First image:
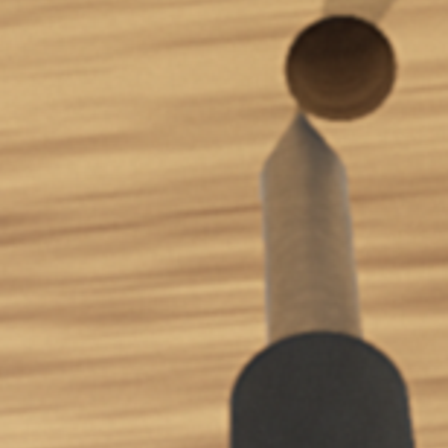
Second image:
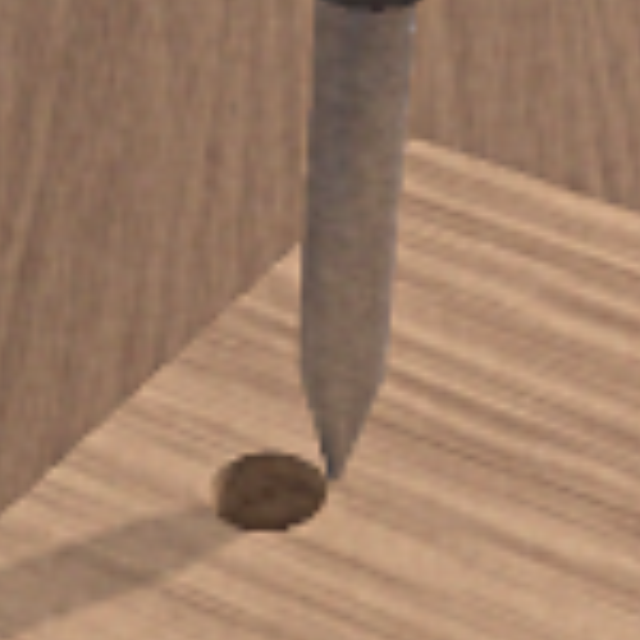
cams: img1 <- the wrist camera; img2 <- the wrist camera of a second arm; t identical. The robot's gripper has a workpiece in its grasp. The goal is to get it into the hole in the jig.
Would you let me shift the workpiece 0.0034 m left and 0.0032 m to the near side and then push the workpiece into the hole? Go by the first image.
Not yet. That move goes the wrong way. Tilt the workpiece's rear end 8.3 degrees to the near side, pivoting on its tip. Move the workpiece 0.0034 m right and 0.0032 m to the near side. Then guide it straight in.
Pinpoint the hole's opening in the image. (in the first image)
(340, 68)
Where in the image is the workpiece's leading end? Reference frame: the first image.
(299, 118)
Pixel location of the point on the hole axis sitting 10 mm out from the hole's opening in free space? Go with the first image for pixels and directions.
(348, 114)
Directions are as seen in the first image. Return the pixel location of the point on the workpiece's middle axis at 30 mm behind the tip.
(315, 346)
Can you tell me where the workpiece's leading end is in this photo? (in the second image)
(334, 476)
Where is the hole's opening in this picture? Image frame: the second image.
(268, 491)
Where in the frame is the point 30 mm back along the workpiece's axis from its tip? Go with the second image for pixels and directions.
(361, 62)
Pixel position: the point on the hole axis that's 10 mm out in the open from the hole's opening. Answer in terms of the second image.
(257, 376)
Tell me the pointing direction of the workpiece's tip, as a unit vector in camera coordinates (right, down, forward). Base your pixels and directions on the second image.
[-0.11, 0.77, 0.63]
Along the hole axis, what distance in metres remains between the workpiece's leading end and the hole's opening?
0.0002 m
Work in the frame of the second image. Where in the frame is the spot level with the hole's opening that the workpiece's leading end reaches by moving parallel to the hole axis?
(335, 479)
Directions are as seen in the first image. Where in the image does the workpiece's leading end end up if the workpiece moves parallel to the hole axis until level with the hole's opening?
(299, 117)
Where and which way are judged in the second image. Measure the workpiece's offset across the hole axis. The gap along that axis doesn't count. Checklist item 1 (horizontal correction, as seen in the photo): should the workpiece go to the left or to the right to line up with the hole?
Left
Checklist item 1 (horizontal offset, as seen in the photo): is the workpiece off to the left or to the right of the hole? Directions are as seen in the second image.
Right
